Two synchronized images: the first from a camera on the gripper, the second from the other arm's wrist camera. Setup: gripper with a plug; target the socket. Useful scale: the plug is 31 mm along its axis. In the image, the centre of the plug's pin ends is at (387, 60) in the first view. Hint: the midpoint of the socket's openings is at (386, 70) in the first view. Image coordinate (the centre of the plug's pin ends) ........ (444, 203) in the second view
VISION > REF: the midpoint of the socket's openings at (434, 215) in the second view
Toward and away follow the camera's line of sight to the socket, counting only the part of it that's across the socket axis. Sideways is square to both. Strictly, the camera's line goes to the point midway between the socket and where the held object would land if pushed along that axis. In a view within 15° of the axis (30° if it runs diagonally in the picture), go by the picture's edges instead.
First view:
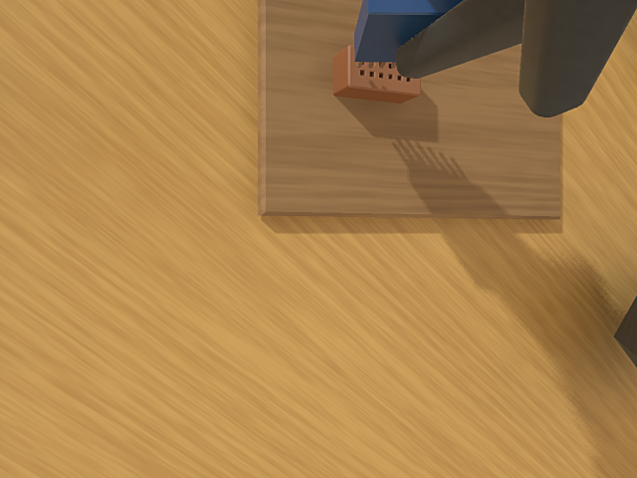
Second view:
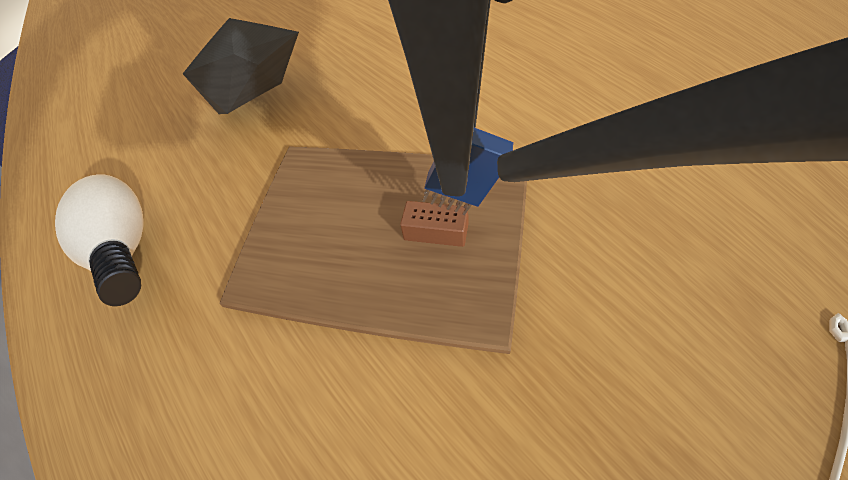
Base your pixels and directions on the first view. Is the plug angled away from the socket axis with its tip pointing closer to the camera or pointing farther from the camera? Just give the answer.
Farther
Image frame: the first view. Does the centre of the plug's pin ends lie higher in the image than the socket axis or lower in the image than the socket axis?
Higher
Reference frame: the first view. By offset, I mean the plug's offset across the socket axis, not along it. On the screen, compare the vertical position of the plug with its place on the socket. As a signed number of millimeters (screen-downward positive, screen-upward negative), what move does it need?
+1.9 mm
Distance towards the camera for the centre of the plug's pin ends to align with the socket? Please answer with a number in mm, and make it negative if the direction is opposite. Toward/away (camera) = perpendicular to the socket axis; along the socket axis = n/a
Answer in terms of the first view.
-3.0
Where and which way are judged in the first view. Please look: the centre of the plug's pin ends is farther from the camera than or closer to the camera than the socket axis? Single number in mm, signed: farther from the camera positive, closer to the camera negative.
-3.0
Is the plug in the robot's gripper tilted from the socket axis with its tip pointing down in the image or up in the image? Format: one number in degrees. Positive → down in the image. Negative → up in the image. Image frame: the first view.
12
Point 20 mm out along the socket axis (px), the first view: (437, 42)
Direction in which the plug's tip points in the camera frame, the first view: [-0.03, 0.01, 1.00]
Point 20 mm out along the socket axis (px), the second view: (428, 172)
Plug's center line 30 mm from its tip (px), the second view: (481, 141)
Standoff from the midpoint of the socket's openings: 6.3 mm
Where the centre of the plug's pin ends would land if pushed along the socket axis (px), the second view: (445, 216)
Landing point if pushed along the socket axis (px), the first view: (373, 68)
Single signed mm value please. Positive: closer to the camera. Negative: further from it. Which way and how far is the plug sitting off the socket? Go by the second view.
0.9
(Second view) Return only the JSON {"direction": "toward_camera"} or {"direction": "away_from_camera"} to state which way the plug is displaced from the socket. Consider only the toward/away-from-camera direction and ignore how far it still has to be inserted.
{"direction": "toward_camera"}
